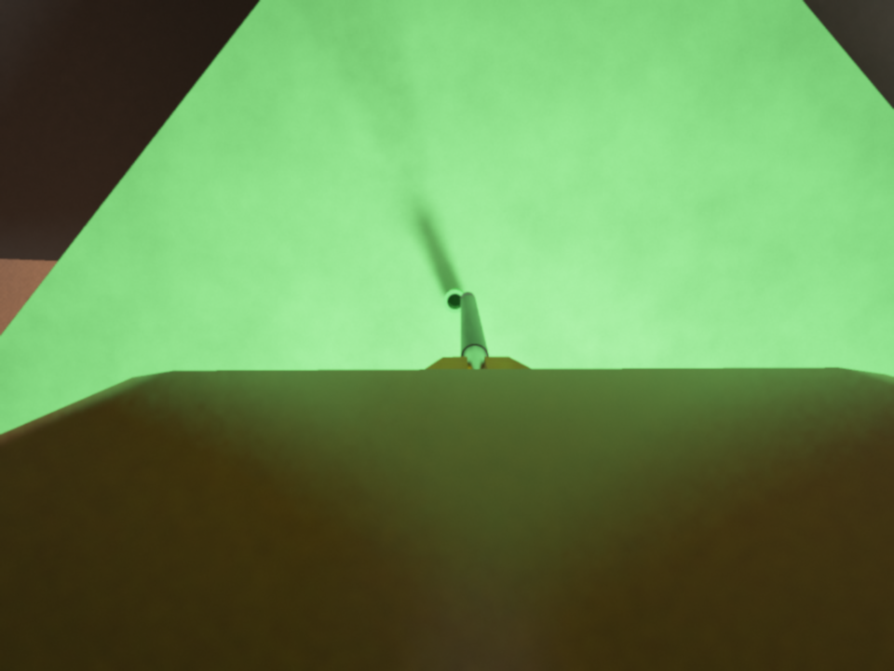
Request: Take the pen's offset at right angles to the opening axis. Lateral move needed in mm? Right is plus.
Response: -8 mm
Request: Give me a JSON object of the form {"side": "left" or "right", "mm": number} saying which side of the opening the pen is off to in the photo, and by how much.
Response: {"side": "right", "mm": 8}
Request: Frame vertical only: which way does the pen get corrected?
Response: Toward the bottom
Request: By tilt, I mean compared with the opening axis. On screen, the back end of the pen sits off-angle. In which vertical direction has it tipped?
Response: Down
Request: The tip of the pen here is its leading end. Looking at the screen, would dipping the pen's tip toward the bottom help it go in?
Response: Yes
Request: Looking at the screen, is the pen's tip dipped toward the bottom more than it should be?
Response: No
